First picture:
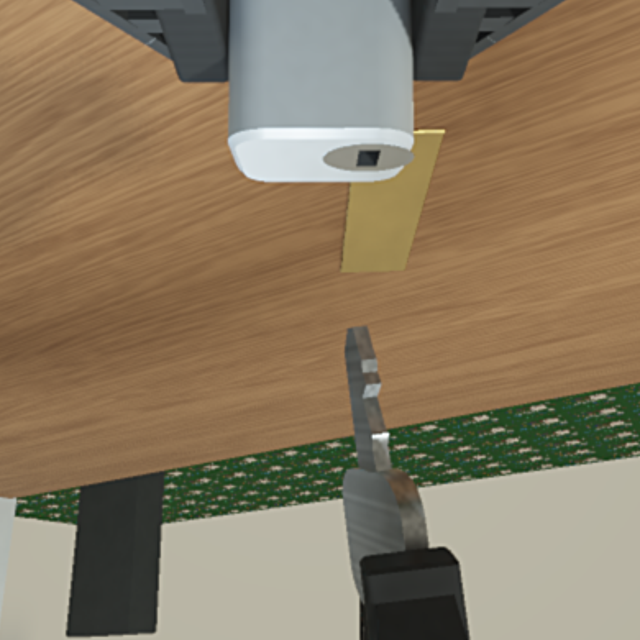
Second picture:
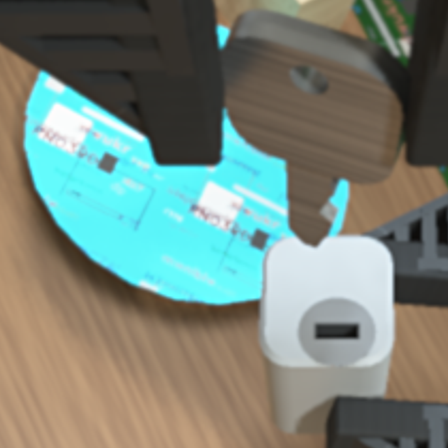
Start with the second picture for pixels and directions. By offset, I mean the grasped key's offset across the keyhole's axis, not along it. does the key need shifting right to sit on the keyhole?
yes
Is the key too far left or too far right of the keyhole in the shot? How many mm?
Left, 3.6 mm
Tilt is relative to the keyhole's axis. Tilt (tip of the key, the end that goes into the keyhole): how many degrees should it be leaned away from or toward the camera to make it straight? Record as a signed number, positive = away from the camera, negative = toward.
-7°
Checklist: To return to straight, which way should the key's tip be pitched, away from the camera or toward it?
The tip should be pitched 7° toward the camera.
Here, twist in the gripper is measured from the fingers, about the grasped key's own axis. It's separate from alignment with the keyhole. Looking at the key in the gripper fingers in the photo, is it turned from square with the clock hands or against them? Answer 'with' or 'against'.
with
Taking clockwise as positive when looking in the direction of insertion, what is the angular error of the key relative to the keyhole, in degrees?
20°
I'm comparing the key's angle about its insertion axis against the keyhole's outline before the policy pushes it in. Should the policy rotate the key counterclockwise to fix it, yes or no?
Yes.
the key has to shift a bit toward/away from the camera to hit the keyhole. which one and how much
toward, 1.4 mm
